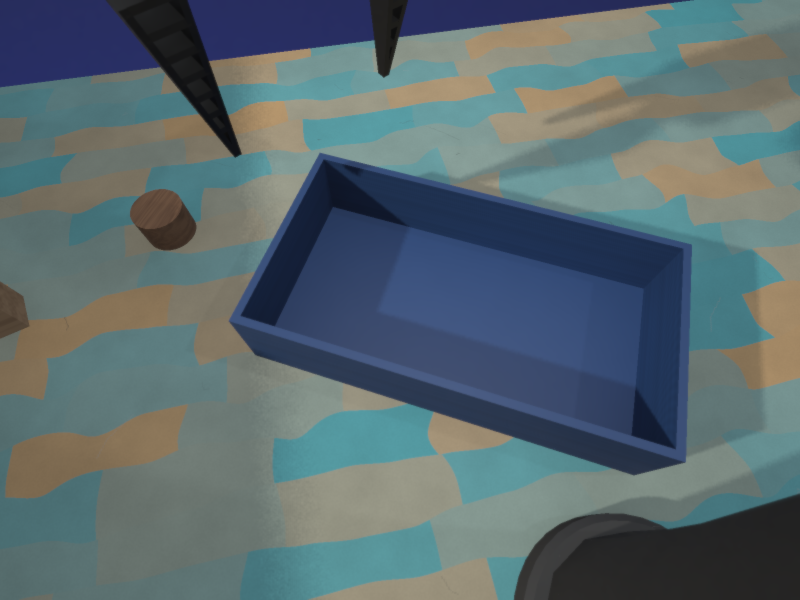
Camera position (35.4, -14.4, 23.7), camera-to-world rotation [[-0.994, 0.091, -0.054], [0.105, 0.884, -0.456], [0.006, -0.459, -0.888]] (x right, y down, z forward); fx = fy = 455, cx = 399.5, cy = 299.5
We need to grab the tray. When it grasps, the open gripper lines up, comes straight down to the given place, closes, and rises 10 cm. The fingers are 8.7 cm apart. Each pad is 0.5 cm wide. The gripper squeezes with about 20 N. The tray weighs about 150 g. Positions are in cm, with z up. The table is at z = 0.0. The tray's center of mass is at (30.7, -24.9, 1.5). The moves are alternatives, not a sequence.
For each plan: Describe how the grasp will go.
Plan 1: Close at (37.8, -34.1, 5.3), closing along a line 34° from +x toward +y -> The fingers miss it, and close on air.
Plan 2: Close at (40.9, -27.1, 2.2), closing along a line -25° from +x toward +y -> It's held firmly, and lifts cleanly.
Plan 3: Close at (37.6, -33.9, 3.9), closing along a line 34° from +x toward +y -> It slips out as the fingers close.
